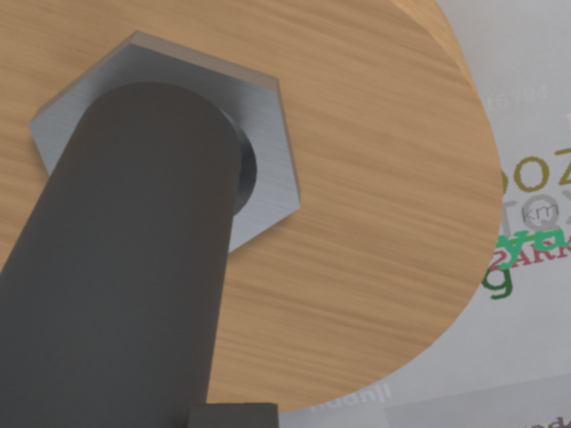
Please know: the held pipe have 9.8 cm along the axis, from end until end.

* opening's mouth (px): (169, 167)
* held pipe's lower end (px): (158, 154)
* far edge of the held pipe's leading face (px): (140, 215)
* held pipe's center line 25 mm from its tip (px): (136, 224)
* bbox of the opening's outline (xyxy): [80, 91, 257, 234]
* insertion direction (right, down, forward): [-0.01, -0.51, 0.86]
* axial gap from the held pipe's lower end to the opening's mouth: 5 mm
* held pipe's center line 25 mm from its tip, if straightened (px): (136, 224)
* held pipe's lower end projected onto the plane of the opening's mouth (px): (162, 141)
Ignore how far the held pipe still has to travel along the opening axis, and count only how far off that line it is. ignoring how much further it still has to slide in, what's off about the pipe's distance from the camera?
it's too close
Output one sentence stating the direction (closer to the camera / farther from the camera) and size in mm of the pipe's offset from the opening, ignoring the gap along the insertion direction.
The pipe is 7 mm closer to the camera.
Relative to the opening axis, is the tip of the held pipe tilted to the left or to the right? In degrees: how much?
0 deg
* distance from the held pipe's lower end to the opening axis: 8 mm
